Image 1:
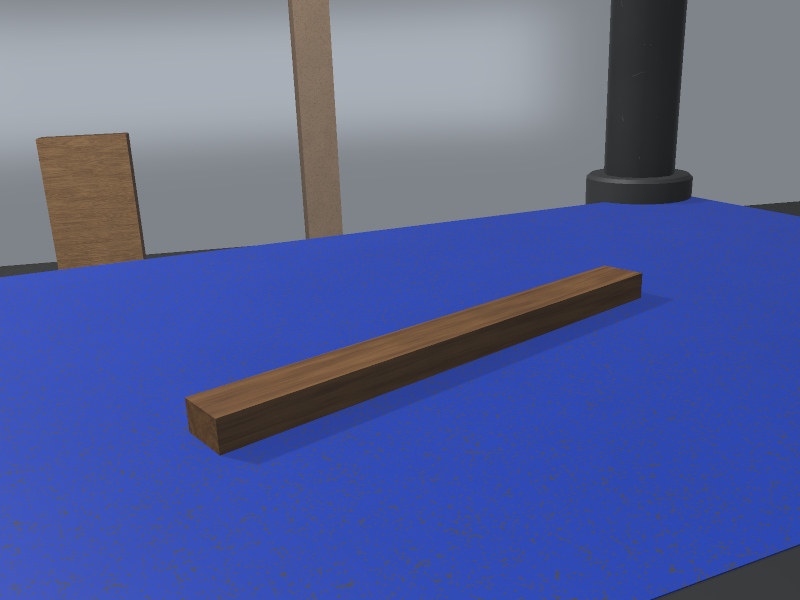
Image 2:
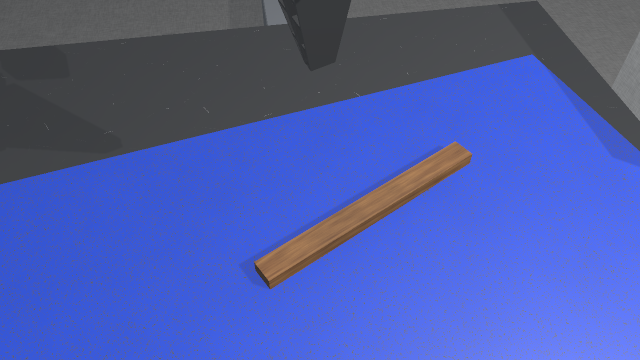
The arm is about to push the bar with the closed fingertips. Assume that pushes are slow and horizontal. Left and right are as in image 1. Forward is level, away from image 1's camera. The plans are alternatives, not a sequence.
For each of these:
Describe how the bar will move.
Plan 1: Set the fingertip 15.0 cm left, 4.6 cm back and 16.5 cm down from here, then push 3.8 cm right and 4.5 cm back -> It slides, and turns counterclockwise by about 15° (seen from above).
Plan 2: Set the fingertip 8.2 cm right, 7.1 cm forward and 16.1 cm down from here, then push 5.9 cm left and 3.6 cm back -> It slides along with almost no turn.
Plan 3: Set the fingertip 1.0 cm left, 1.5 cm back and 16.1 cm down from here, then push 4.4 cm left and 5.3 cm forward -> It slides, and turns counterclockwise by about 30° (seen from above).
